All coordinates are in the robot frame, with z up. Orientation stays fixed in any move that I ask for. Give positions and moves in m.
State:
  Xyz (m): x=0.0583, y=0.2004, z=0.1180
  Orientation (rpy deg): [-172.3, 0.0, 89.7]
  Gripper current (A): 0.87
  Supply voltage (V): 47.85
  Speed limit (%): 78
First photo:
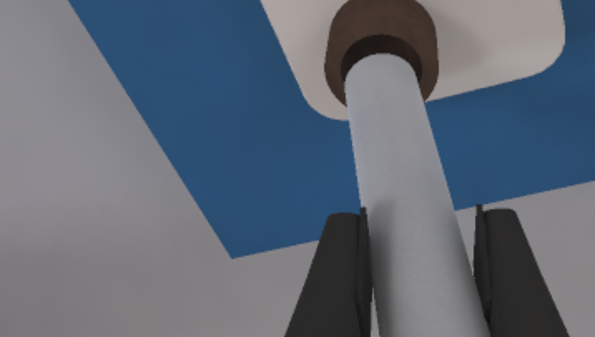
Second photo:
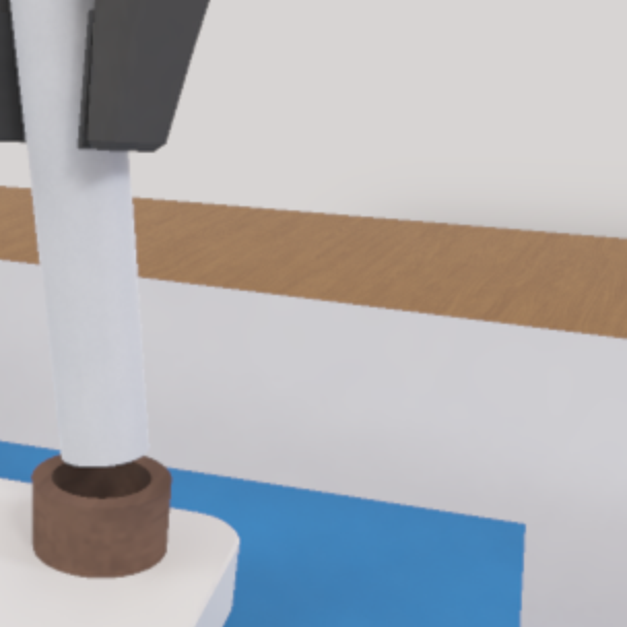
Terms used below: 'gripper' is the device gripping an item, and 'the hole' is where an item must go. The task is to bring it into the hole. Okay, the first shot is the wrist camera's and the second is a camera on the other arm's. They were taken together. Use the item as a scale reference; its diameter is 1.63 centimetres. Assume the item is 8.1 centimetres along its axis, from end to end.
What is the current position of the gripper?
x=0.0583, y=0.2004, z=0.1180

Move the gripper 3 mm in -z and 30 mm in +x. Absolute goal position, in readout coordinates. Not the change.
x=0.0883, y=0.2004, z=0.1150

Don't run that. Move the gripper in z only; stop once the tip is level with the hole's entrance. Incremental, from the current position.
x=0.0000, y=0.0000, z=-0.0049
